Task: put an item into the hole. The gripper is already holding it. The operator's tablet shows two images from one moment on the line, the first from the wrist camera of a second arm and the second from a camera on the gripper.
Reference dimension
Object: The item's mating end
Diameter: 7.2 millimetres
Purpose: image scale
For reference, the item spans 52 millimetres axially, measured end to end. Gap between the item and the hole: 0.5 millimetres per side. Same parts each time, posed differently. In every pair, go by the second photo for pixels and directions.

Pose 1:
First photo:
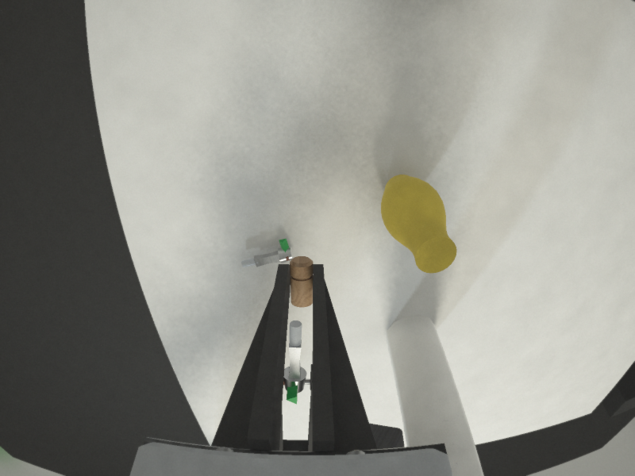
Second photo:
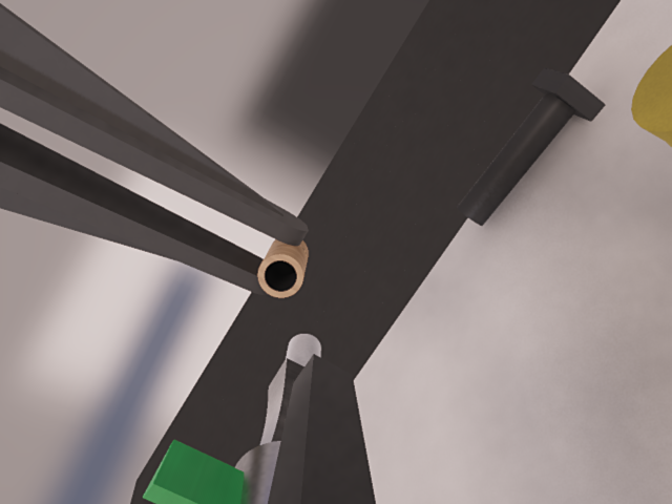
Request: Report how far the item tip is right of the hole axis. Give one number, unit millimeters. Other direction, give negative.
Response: 9
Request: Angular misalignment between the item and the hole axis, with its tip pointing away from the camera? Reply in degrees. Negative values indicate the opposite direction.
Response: -2.9
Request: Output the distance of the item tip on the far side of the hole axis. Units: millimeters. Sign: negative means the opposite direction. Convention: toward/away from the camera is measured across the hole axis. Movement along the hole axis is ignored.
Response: 7
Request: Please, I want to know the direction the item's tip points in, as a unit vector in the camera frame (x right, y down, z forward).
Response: [0.01, -0.31, 0.95]
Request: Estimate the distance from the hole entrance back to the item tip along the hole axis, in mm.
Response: 22 mm

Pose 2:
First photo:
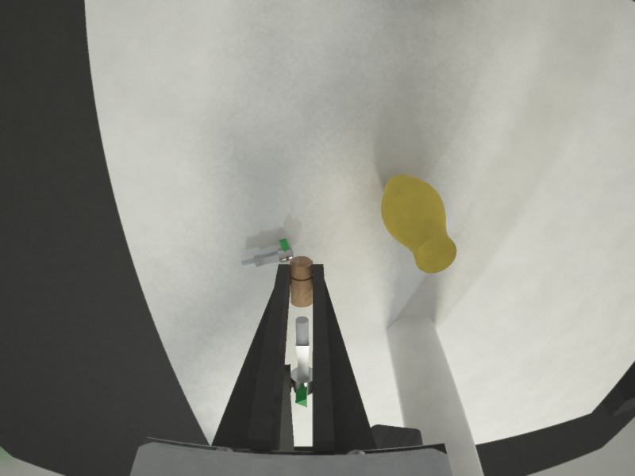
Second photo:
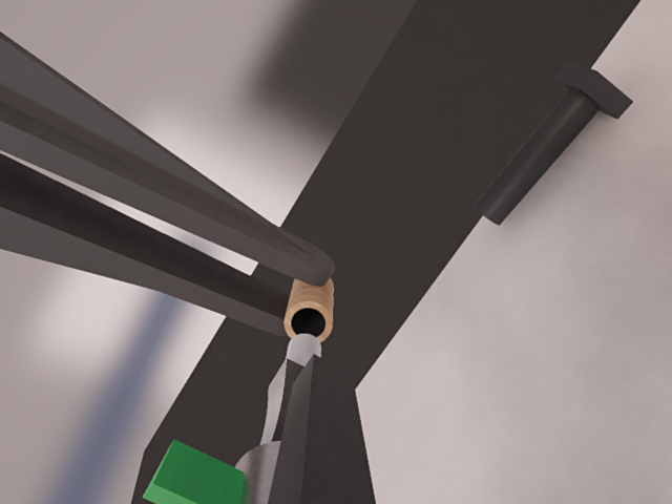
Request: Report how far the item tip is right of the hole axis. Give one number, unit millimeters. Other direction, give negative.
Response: 0
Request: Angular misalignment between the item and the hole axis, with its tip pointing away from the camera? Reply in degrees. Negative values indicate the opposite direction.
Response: 0.0
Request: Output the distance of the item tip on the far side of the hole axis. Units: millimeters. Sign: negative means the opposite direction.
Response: 0
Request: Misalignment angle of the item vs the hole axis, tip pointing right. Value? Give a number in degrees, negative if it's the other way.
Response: 0.0
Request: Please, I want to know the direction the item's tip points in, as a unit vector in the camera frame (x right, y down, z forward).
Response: [0.01, -0.31, 0.95]
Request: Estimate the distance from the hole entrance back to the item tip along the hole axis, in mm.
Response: 12 mm

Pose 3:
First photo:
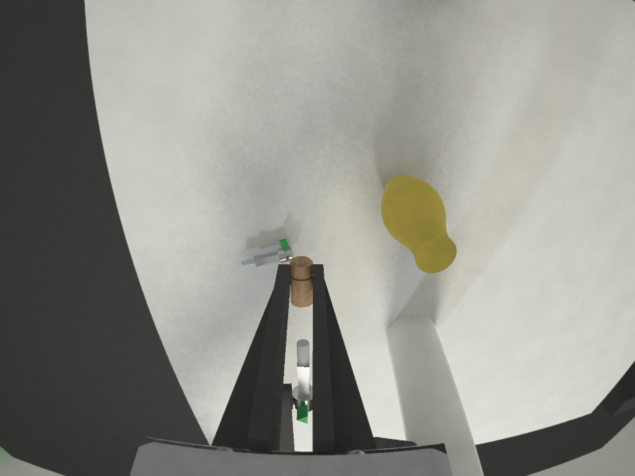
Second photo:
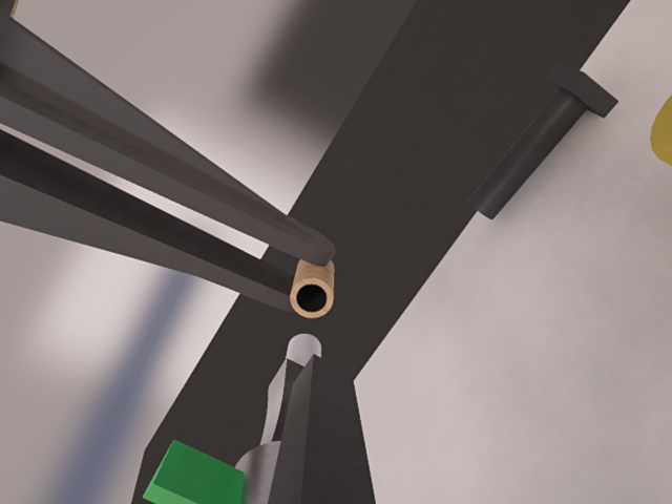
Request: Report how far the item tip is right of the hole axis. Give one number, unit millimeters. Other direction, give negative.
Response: 0
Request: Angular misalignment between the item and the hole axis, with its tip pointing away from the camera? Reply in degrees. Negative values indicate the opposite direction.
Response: 0.0
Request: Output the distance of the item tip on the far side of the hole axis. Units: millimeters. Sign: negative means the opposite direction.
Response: 0
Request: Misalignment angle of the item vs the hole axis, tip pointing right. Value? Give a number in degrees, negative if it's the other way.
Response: 0.0
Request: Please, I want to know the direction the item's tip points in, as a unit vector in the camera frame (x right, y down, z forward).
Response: [0.01, -0.31, 0.95]
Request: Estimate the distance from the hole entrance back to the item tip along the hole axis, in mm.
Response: 27 mm
